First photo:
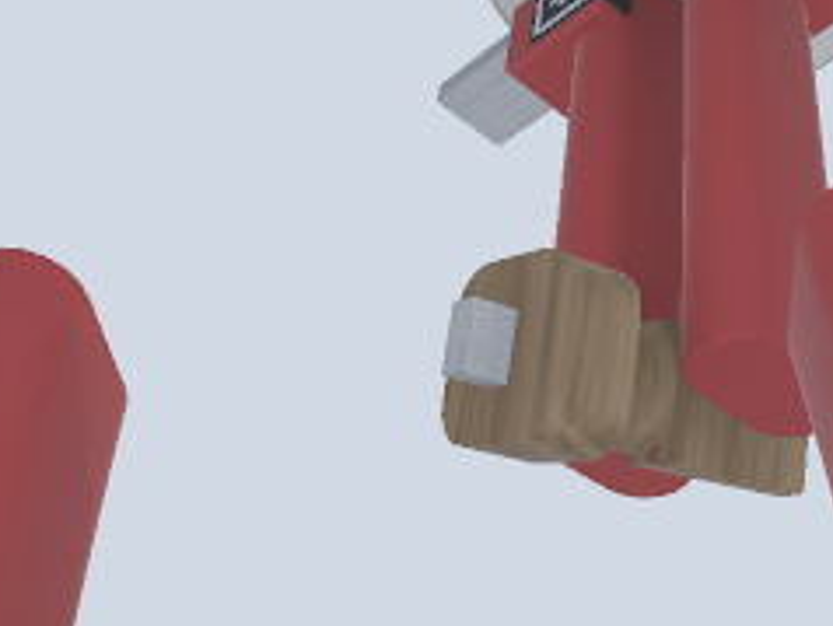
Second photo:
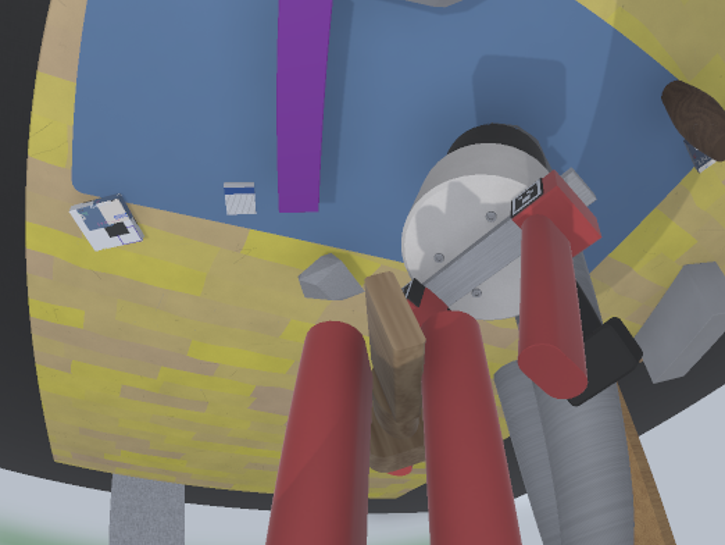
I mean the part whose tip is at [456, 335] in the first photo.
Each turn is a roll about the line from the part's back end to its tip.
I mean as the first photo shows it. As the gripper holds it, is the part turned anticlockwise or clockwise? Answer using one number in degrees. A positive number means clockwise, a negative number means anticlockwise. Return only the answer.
18
